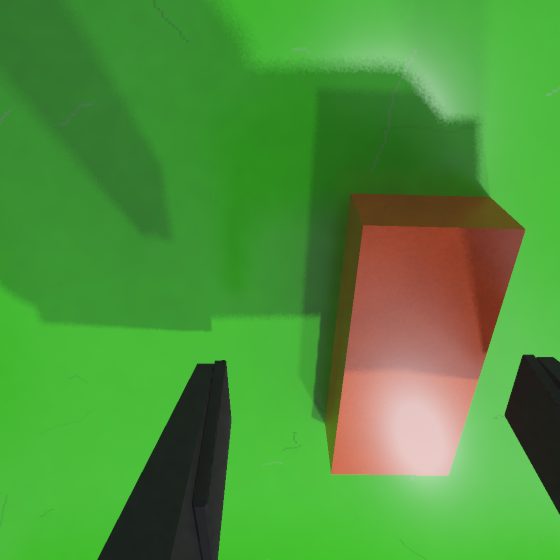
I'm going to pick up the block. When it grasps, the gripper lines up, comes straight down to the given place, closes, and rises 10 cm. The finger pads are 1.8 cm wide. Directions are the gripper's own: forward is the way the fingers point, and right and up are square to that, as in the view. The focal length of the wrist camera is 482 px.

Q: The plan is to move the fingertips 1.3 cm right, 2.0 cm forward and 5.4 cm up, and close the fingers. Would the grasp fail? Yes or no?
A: Yes

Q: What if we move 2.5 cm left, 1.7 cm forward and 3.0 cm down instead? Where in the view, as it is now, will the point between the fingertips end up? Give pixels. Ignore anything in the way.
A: (263, 426)

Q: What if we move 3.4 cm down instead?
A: (359, 488)

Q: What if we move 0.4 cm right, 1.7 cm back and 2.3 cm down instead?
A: (394, 527)

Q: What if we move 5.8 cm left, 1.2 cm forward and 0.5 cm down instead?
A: (125, 372)
